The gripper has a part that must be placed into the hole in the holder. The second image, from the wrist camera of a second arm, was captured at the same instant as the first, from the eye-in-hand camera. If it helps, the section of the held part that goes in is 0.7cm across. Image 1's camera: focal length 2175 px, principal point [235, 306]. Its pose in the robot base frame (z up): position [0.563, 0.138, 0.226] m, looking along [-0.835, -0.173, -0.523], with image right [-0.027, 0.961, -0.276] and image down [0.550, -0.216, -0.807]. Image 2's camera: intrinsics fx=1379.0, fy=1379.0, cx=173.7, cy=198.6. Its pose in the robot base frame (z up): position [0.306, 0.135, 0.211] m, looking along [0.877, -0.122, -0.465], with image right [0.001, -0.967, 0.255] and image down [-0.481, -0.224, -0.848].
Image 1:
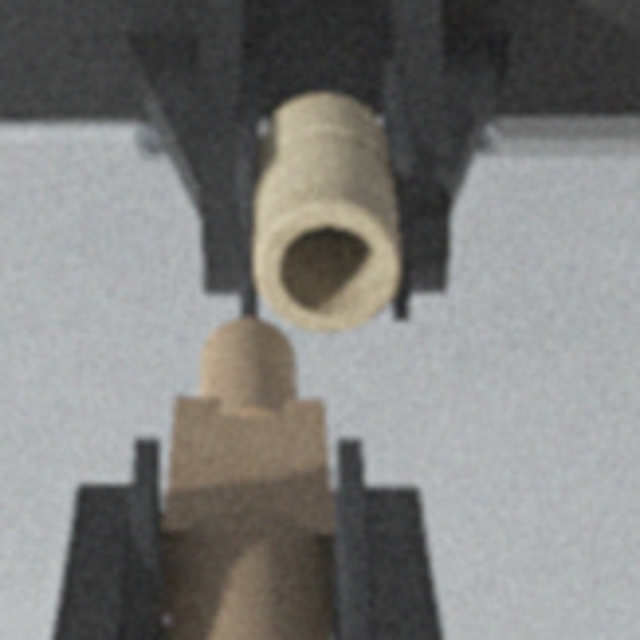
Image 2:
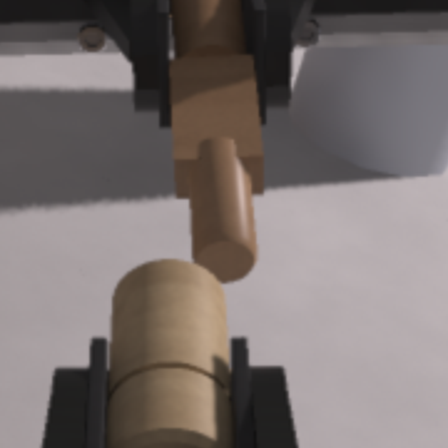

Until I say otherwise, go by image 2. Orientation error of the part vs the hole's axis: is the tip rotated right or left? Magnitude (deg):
Right, 1 degree

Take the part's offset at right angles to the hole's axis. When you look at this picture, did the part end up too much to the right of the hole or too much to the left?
right

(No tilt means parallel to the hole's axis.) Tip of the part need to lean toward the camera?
Yes

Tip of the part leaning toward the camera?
No

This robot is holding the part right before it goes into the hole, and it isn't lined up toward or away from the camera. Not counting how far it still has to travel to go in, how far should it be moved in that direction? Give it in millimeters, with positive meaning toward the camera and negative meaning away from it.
+3 mm

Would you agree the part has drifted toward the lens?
No
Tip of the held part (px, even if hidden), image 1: [248, 356]
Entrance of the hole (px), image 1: [328, 270]
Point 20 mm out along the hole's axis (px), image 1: [333, 395]
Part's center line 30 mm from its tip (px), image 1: [248, 546]
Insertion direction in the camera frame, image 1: [0.02, -0.45, 0.90]
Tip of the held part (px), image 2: [225, 262]
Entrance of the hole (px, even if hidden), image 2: [168, 301]
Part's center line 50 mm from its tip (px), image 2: [206, 5]
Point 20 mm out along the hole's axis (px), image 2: [168, 185]
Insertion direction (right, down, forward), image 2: [0.01, 0.58, -0.81]
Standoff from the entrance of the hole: 9 mm
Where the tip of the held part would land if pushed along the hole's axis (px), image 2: [229, 320]
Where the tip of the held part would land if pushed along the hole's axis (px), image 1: [250, 300]
